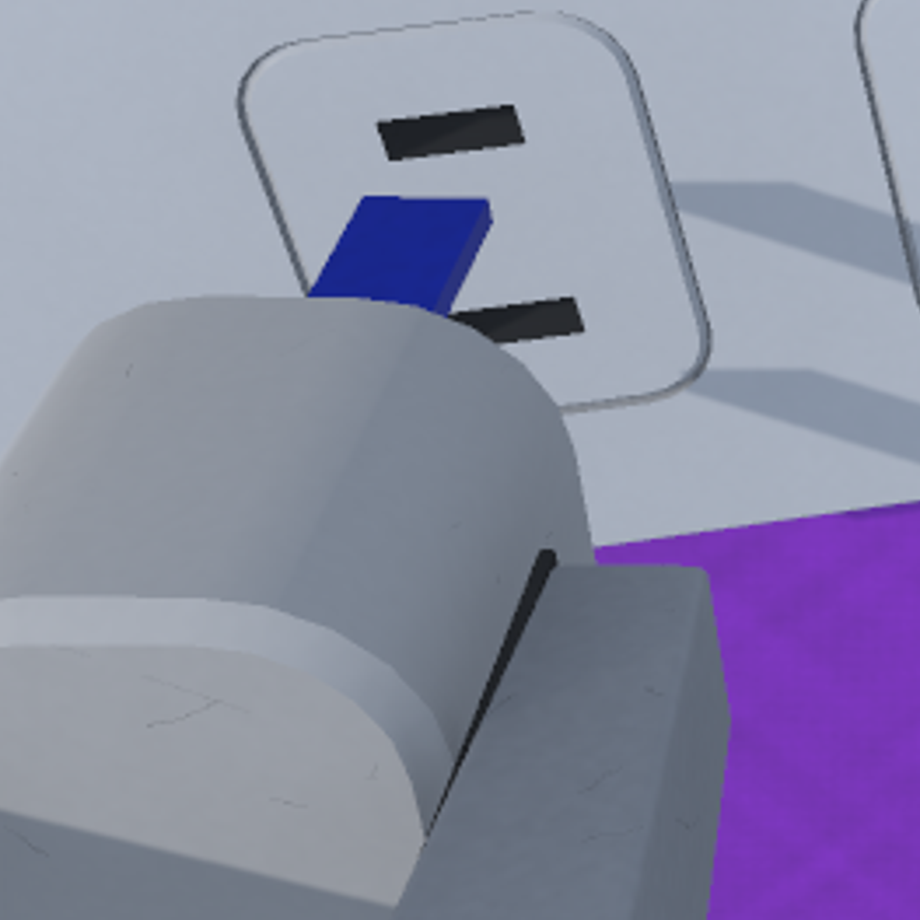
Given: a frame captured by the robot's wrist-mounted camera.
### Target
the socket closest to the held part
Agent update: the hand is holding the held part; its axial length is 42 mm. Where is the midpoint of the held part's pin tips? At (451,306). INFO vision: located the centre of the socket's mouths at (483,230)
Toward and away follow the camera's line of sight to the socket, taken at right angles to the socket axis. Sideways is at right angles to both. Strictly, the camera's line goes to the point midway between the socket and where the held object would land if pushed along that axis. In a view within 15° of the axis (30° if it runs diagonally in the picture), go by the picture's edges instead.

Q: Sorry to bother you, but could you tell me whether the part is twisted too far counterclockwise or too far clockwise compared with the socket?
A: Clockwise
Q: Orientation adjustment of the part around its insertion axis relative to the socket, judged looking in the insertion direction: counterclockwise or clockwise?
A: counterclockwise
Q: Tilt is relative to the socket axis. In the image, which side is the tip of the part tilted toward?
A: Right
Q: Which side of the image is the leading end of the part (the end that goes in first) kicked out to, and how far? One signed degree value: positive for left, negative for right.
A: -5.2°
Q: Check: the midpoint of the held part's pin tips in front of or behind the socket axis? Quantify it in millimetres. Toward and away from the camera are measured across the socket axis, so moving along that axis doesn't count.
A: 0.9 mm in front
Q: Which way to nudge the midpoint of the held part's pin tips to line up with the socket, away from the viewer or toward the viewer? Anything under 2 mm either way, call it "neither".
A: neither
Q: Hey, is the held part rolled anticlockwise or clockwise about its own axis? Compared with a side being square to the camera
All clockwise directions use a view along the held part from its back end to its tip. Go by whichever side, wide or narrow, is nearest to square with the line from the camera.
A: Anticlockwise
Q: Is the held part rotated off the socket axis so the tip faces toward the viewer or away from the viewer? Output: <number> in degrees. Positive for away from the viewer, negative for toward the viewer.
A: -2.9
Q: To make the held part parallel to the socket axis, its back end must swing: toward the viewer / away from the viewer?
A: Toward
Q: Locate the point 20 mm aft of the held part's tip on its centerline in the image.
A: (336,543)
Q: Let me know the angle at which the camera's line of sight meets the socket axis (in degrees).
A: 33.6
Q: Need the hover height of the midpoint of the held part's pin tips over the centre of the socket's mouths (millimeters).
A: 9.2
